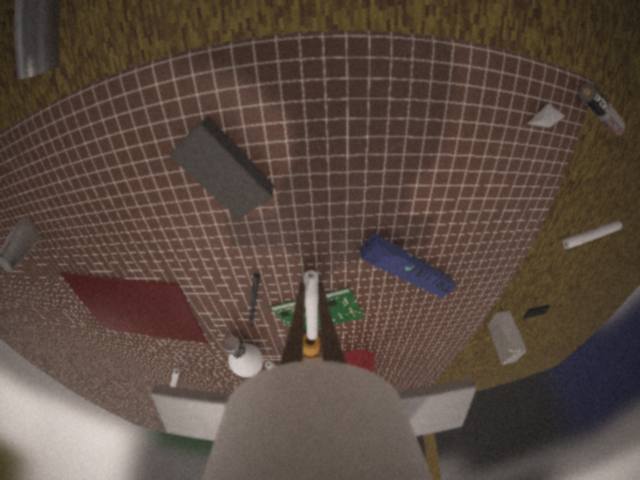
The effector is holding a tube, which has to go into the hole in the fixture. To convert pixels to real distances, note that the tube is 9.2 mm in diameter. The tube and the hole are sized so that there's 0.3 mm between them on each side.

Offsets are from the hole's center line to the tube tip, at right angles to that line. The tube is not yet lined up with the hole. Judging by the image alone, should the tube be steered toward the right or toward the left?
Toward the left
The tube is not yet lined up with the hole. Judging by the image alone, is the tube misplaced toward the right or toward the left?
Toward the right
